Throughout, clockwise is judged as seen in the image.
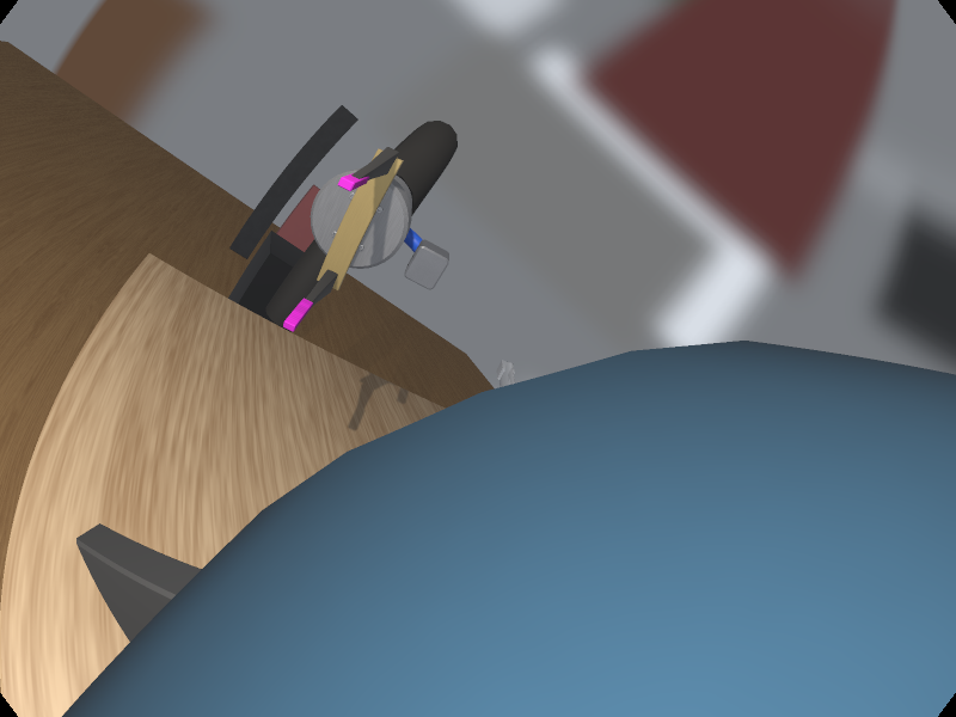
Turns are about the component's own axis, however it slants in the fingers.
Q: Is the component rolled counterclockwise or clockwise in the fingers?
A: clockwise

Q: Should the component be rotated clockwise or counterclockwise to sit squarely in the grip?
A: counterclockwise
